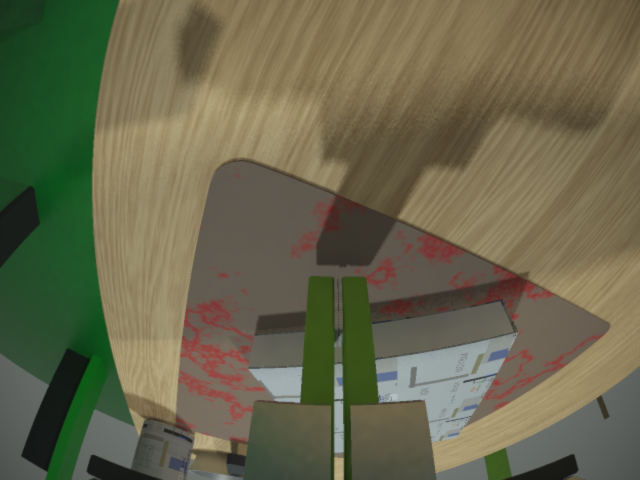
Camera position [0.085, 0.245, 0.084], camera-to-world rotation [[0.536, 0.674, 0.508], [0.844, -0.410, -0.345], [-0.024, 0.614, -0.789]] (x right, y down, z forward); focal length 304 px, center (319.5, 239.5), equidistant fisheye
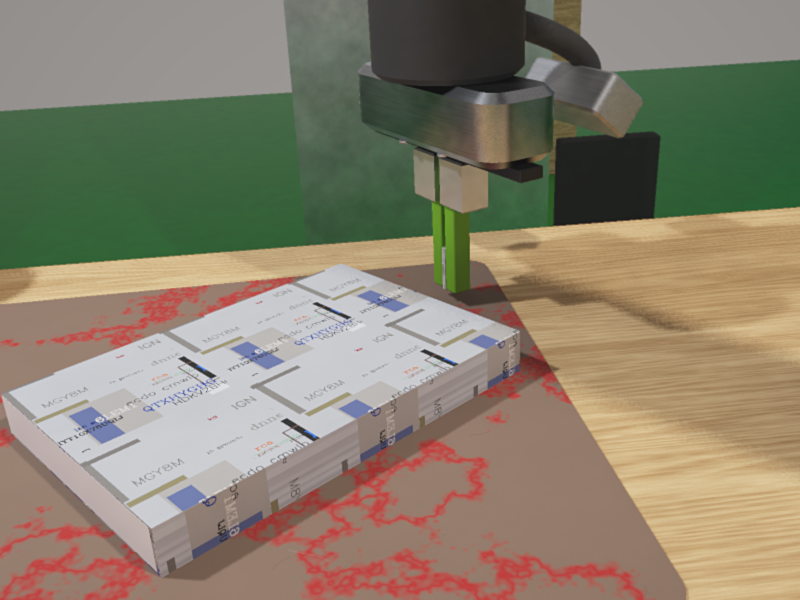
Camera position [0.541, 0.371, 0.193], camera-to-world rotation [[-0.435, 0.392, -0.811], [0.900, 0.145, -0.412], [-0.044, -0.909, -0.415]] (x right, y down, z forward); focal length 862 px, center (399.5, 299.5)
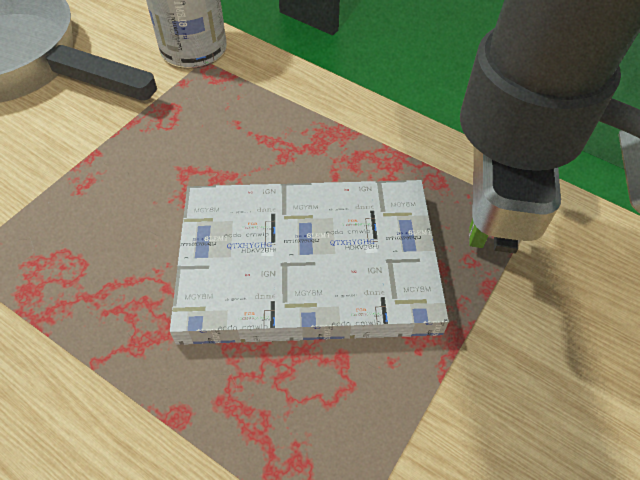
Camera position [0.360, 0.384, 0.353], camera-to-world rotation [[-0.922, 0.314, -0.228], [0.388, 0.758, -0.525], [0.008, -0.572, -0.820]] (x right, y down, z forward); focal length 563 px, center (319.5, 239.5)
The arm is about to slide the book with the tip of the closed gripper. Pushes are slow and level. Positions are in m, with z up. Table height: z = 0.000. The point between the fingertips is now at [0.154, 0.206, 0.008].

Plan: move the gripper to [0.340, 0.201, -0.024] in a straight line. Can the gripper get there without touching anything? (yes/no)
no
